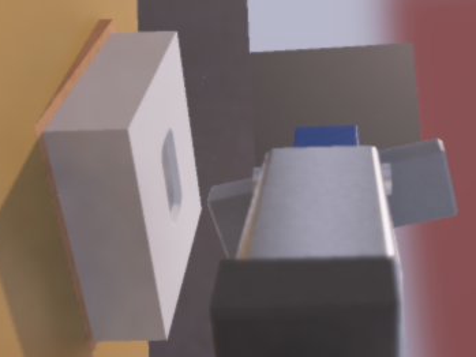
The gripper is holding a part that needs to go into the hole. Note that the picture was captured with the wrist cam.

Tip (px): (218, 224)
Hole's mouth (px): (172, 177)
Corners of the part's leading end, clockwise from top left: (210, 190), (230, 245), (227, 258), (206, 202)
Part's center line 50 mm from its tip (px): (440, 178)
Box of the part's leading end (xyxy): [206, 190, 230, 258]
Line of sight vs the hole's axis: 76.2°
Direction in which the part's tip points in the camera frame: [-0.97, 0.22, 0.08]
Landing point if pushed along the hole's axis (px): (166, 225)

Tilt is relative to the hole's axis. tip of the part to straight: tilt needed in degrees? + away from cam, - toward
-6.8°

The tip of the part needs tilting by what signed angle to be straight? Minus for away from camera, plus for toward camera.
+6.8°

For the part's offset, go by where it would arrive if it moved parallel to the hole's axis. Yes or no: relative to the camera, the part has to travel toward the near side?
No

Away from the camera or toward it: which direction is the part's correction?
Away from the camera.

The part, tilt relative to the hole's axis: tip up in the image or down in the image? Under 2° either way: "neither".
Down
